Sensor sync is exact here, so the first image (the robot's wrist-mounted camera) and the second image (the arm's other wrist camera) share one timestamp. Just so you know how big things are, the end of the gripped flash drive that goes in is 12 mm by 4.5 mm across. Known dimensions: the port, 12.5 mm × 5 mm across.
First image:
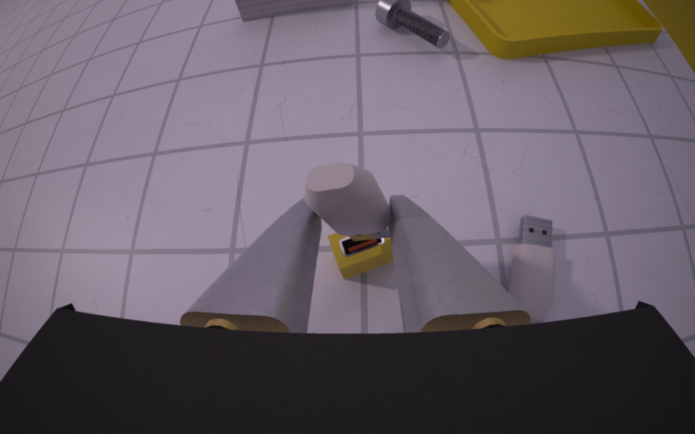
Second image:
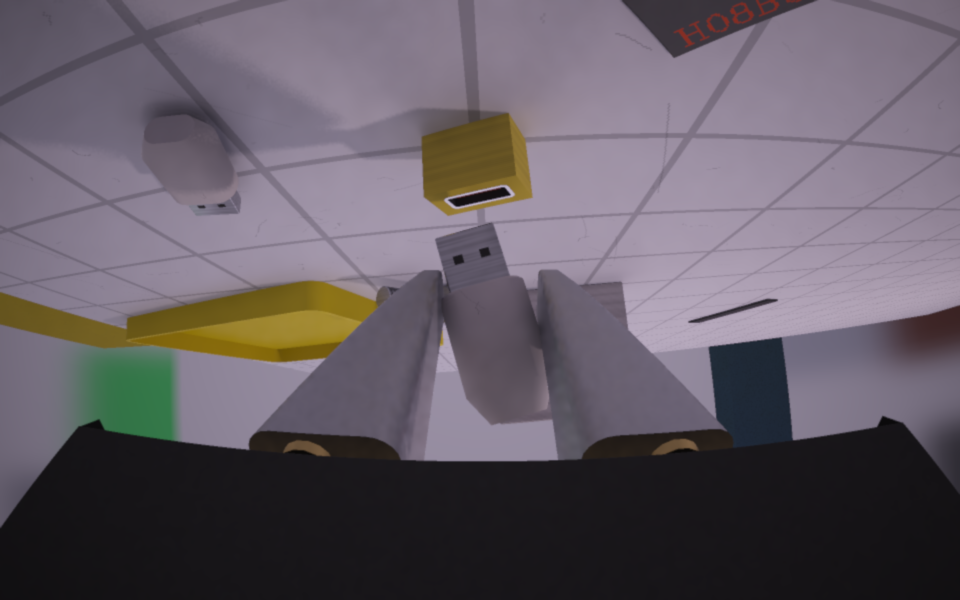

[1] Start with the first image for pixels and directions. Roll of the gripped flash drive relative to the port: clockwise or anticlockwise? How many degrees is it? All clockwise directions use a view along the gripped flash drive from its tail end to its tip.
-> 20 degrees clockwise
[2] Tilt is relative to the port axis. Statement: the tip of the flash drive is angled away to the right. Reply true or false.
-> true
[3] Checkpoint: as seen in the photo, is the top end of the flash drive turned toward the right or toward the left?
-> left
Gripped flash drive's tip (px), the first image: [372, 232]
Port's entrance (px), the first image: [361, 241]
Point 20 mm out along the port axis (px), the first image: [357, 217]
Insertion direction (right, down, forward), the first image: [0.10, 0.39, 0.91]
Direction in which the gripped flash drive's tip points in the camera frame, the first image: [0.30, 0.35, 0.89]
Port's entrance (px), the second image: [479, 197]
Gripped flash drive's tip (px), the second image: [464, 233]
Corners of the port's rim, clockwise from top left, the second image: [446, 199], [504, 186], [511, 195], [456, 207]
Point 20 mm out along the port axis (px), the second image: [487, 291]
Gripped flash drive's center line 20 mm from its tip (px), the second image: [492, 328]
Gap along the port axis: 7.7 mm
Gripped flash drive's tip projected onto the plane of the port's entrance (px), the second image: [461, 198]
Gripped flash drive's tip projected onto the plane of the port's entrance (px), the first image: [372, 240]
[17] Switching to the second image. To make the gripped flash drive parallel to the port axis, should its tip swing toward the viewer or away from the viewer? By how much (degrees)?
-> 2 degrees toward
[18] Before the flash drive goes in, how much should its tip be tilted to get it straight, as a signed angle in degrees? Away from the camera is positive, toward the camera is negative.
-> -2°
